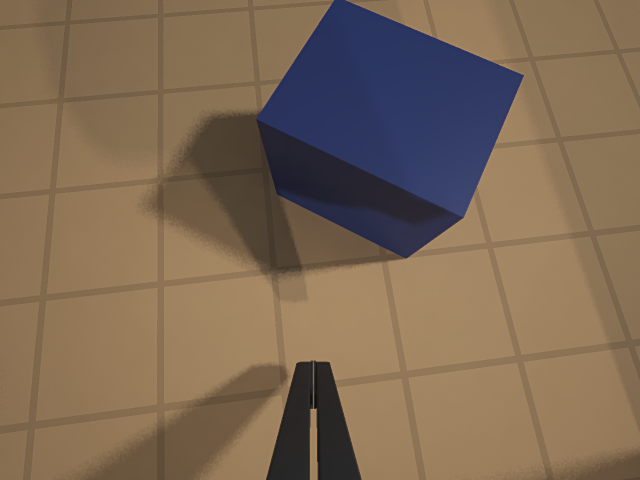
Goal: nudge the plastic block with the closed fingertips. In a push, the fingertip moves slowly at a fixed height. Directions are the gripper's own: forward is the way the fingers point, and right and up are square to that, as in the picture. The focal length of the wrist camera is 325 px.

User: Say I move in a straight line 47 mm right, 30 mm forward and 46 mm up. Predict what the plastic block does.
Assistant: It slides, and turns counterclockwise by about 20° (seen from above).
